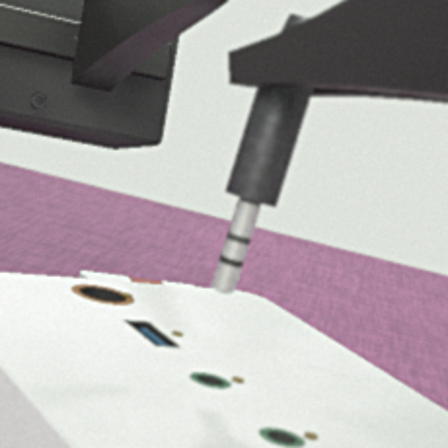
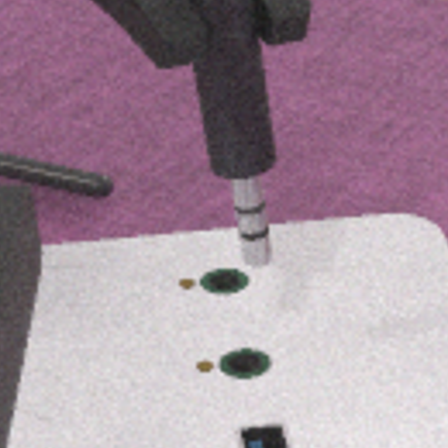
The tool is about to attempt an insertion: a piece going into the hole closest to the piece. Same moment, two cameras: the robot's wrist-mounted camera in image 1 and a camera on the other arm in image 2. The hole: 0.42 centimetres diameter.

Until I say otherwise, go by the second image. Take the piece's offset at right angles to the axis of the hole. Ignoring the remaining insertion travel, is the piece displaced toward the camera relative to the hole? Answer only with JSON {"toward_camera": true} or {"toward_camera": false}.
{"toward_camera": false}
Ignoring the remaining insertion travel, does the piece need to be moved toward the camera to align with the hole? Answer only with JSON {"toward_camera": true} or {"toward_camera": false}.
{"toward_camera": true}
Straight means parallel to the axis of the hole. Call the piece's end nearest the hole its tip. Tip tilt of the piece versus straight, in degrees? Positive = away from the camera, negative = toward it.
+3.1°
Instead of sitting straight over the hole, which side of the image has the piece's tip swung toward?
Right
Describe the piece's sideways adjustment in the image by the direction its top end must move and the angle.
Right, 5.8°
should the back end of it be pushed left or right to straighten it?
right
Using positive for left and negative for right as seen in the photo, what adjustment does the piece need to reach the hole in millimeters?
+2 mm
